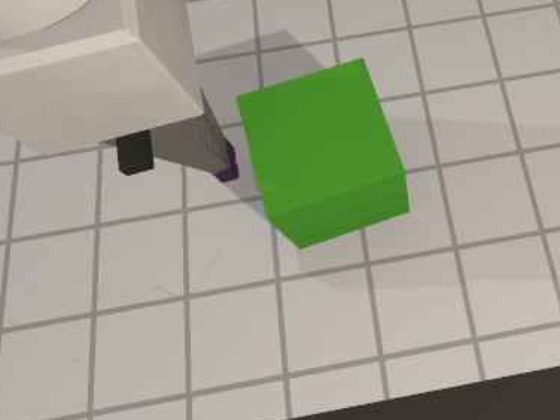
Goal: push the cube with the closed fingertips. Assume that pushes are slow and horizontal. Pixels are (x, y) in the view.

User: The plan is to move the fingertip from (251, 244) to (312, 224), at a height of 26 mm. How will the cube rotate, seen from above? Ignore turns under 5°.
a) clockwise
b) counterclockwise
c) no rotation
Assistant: b
